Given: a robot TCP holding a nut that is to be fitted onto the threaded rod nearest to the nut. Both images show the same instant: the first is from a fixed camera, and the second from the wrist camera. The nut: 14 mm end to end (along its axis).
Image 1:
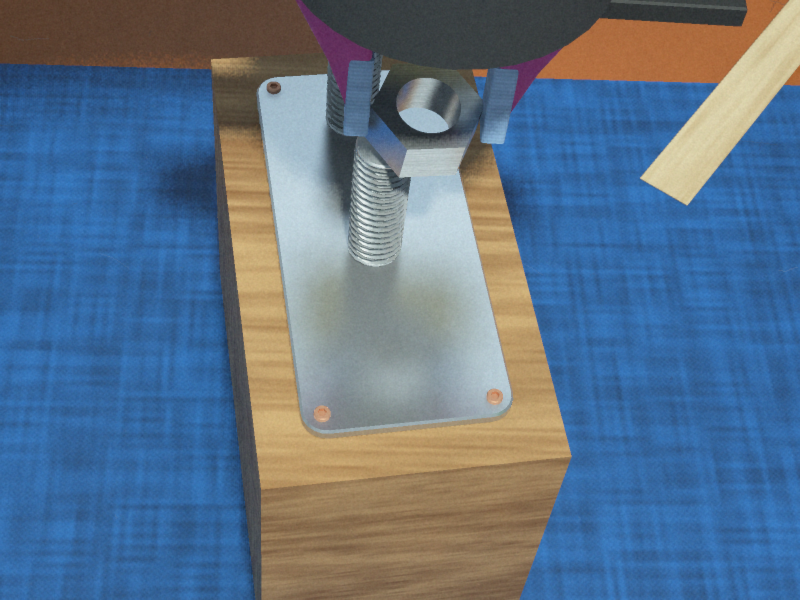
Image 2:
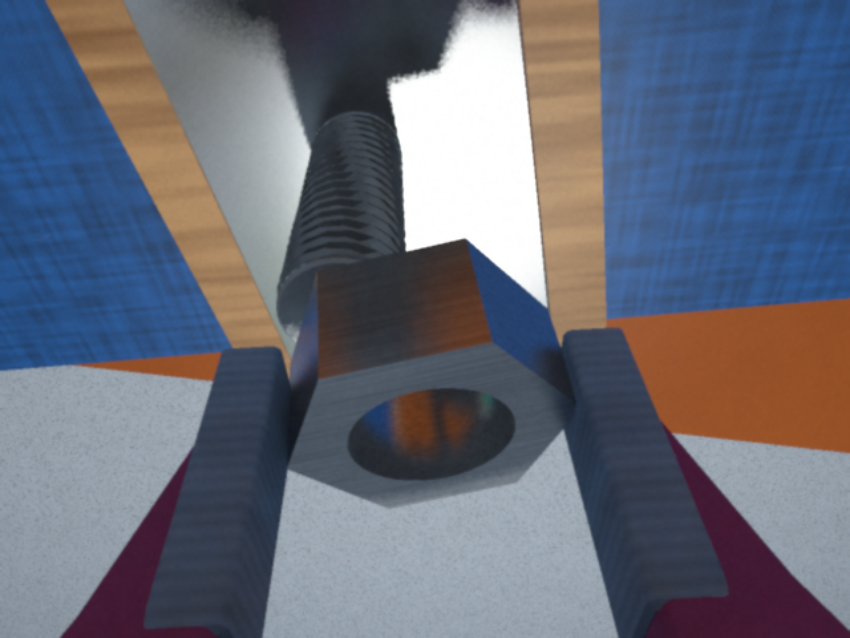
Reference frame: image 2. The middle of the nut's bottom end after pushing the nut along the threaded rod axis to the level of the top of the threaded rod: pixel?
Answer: (415, 309)
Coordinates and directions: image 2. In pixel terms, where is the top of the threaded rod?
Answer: (341, 314)
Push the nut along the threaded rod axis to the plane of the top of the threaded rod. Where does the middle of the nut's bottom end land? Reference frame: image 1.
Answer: (418, 145)
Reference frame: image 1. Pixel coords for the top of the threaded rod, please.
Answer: (385, 144)
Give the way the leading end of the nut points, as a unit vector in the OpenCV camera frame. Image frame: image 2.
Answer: [-0.12, -0.73, 0.67]
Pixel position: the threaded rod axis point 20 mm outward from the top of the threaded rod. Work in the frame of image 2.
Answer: (327, 448)
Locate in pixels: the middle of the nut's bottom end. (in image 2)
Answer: (416, 334)
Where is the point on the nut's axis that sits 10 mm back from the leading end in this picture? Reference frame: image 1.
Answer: (426, 113)
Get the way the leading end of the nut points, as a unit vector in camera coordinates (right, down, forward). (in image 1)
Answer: [-0.15, 0.44, 0.88]
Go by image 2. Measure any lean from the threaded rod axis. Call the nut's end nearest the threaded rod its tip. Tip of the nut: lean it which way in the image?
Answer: Right
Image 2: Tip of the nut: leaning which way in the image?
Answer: Left
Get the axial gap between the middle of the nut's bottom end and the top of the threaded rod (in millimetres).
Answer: 5 mm
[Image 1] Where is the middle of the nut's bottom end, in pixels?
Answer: (419, 134)
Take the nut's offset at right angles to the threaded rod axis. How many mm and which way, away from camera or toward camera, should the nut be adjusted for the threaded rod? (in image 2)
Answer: 1 mm away from the camera.
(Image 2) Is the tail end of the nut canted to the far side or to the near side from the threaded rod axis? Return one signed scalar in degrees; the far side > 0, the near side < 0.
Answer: 8
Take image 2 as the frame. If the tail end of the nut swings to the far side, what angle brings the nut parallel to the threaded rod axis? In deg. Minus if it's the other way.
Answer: -8
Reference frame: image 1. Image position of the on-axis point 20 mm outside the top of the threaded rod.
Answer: (390, 91)
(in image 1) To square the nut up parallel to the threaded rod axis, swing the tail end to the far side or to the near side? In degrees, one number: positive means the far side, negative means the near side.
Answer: 8
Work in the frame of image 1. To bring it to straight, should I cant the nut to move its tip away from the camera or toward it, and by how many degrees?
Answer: Tip toward the camera, 8°
